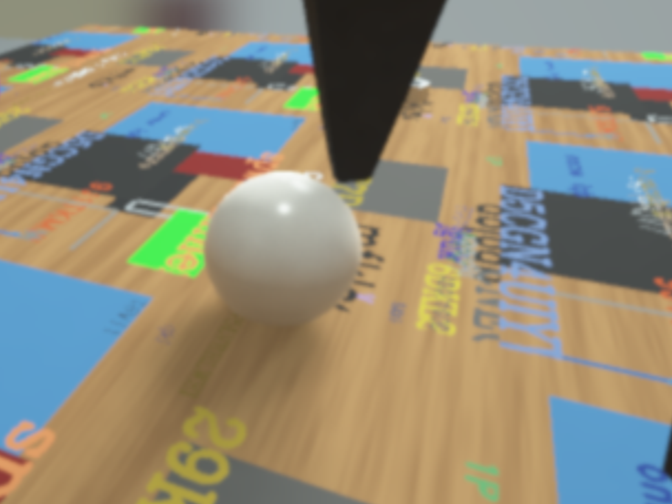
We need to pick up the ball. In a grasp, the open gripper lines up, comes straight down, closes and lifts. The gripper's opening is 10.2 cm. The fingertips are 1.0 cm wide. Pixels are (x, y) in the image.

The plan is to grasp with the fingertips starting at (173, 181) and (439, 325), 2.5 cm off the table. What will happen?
It's held firmly, and lifts cleanly.
